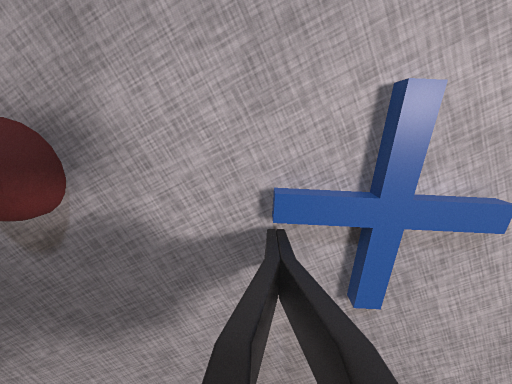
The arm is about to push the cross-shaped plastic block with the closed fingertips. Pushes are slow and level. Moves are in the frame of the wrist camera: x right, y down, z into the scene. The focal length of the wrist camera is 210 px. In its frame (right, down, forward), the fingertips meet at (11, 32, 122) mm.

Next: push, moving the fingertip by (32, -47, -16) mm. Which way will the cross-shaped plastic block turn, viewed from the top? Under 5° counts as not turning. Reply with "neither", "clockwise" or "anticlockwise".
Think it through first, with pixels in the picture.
The push goes from (275, 247) to (342, 162).
In the picture, it goes mostly up.
The center of mass is at (386, 210).
The push's line passes left of the center of mass.
Pushing up, left of the center of mass, turns it clockwise.
Answer: clockwise
